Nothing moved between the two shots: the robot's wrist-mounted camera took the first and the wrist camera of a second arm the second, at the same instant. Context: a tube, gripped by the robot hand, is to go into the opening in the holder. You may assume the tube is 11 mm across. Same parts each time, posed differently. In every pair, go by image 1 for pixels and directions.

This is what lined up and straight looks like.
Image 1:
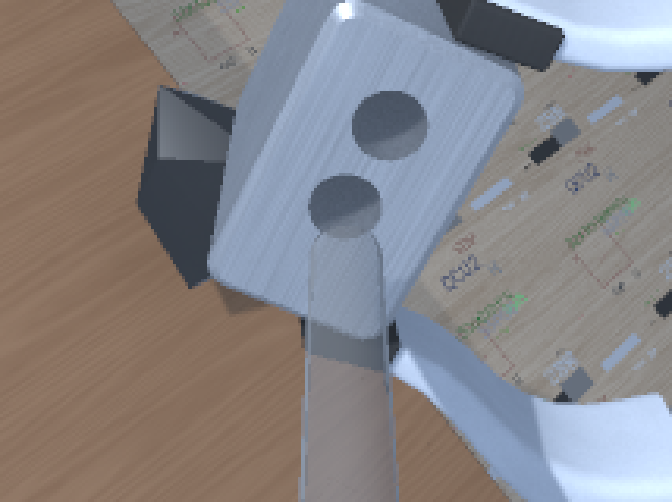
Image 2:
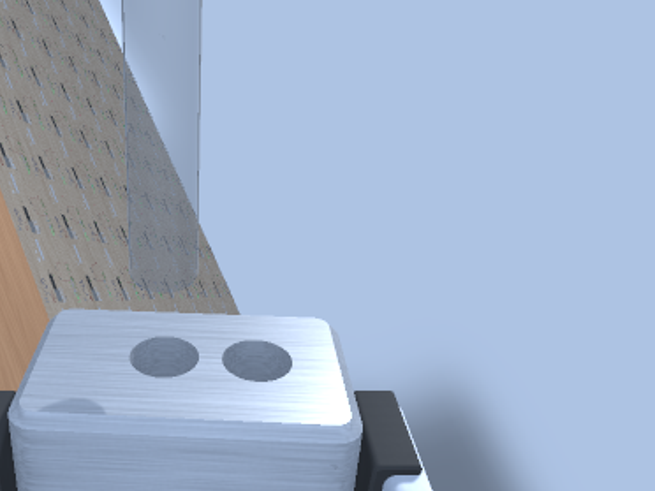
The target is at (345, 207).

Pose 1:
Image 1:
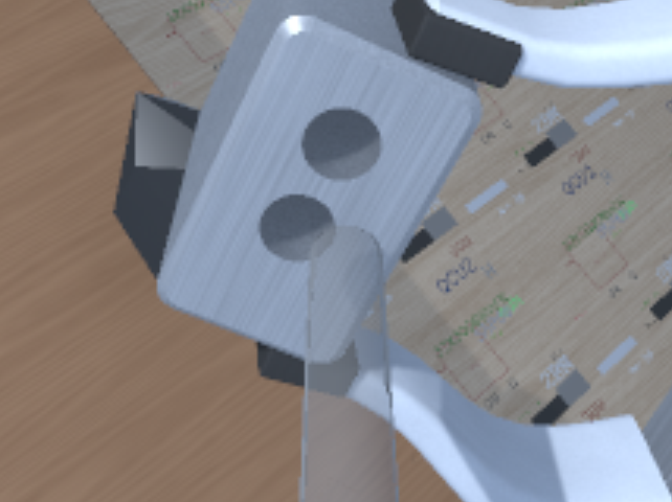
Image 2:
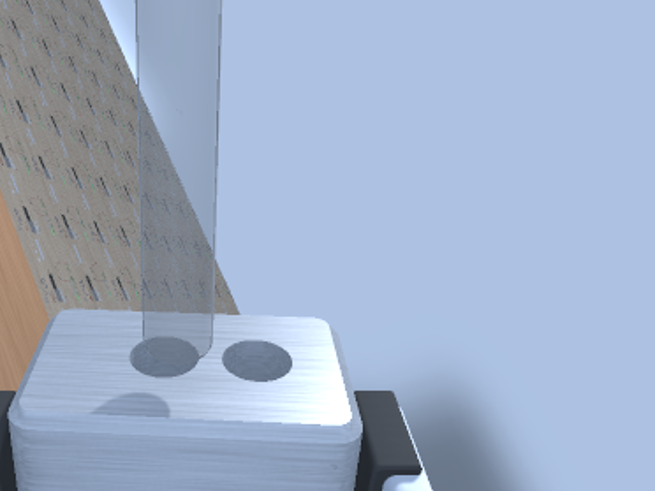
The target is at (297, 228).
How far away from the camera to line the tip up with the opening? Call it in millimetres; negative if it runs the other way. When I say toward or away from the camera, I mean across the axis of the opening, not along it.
-0.3
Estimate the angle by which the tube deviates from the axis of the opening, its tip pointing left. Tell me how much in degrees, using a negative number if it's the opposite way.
0
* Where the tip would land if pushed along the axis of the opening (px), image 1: (345, 231)
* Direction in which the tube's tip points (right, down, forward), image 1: [0.00, -0.50, 0.87]

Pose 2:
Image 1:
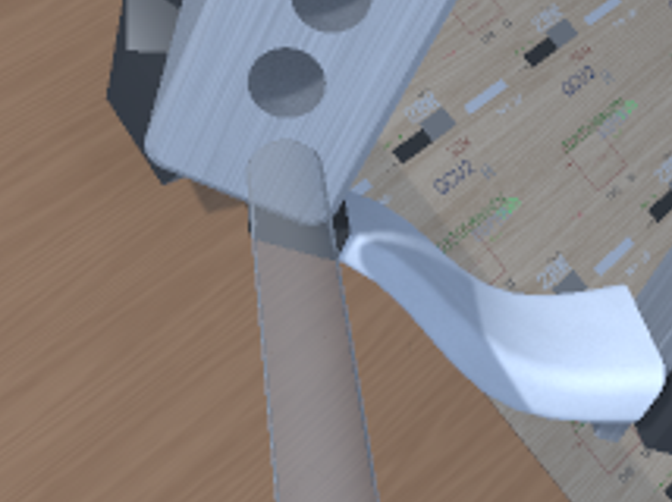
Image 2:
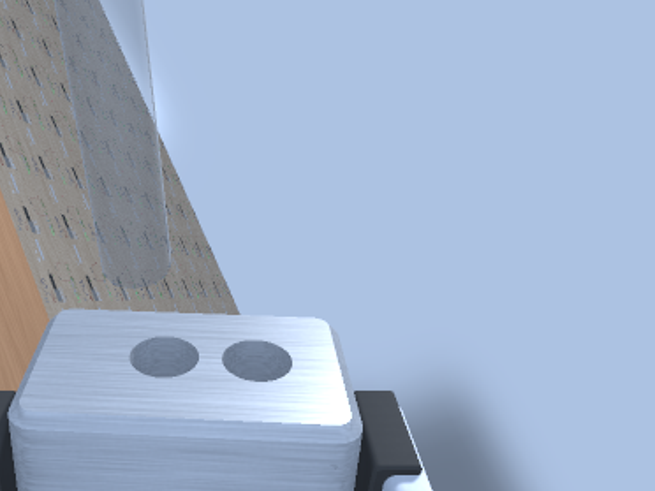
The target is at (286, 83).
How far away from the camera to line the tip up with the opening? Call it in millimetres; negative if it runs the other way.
-4.4
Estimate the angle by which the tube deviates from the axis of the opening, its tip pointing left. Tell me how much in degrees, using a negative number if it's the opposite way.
7
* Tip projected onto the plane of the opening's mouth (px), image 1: (288, 109)
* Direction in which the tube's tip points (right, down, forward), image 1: [-0.11, -0.67, 0.74]

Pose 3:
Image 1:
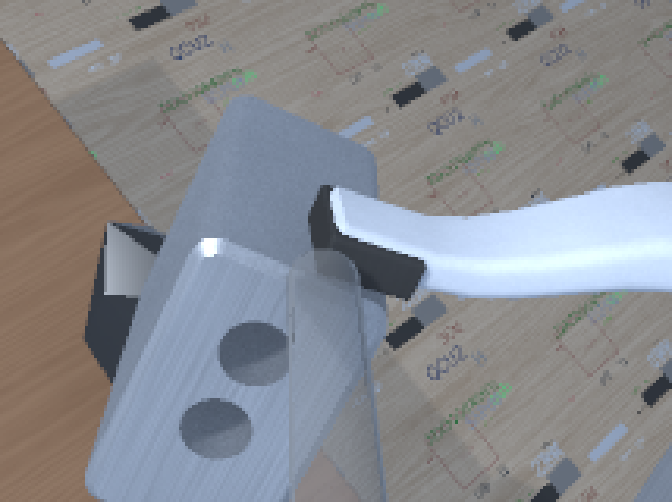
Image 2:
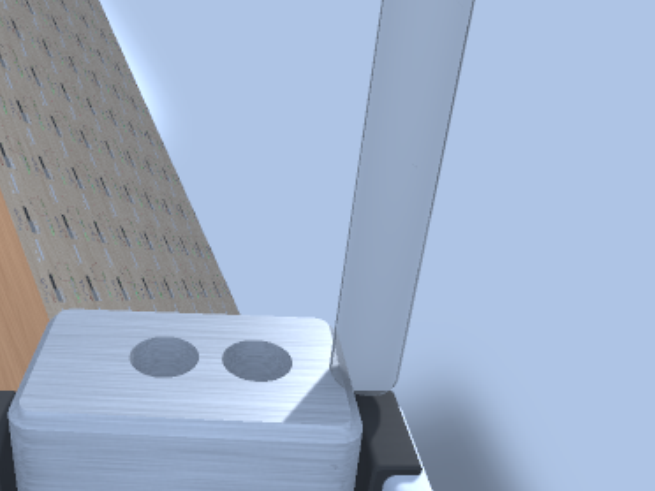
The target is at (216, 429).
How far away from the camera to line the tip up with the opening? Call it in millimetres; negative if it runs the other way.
29.9
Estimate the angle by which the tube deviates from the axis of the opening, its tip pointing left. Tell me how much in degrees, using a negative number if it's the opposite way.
2
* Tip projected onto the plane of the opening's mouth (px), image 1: (323, 276)
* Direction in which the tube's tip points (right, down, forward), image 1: [-0.04, -0.45, 0.89]

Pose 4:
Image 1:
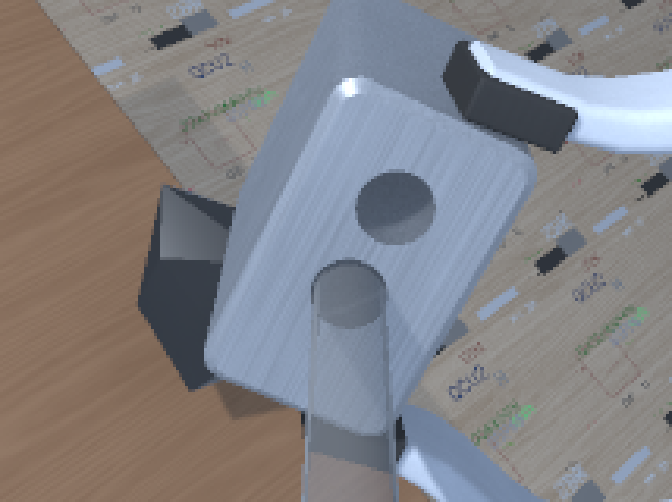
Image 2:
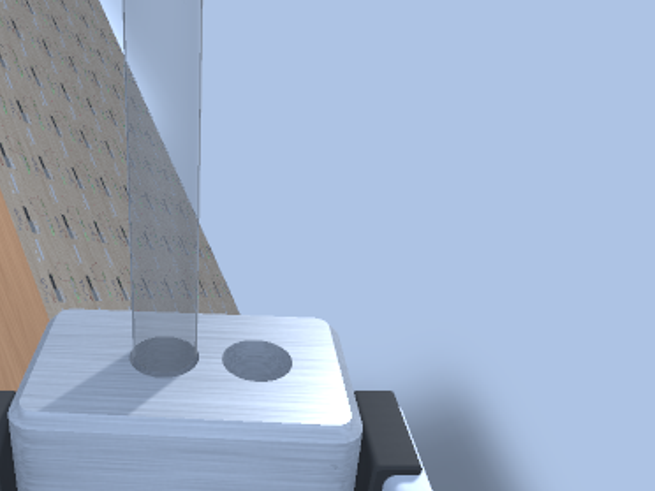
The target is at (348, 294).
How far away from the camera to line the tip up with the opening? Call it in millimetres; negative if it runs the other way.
0.1
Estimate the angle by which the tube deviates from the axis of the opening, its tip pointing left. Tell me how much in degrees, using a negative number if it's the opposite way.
0
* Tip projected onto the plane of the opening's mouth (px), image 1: (348, 293)
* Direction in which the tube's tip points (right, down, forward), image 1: [0.01, -0.42, 0.91]
